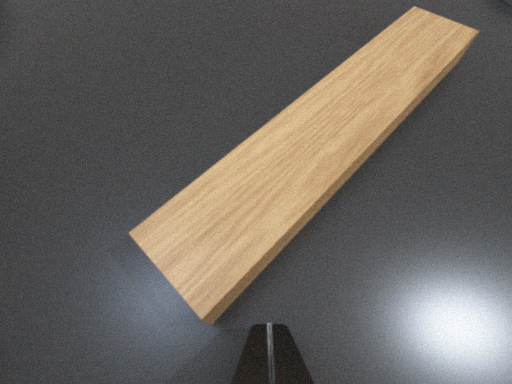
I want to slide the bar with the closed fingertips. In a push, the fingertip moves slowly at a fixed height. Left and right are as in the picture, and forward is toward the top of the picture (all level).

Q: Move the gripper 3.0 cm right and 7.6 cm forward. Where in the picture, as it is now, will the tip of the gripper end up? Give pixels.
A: (329, 147)

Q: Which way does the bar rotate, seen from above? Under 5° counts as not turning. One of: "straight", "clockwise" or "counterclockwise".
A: clockwise

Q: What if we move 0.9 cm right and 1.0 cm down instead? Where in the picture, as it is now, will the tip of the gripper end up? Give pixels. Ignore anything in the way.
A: (292, 331)

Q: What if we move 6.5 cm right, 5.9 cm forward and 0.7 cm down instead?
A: (406, 185)

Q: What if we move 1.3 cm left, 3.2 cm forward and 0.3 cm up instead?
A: (232, 233)
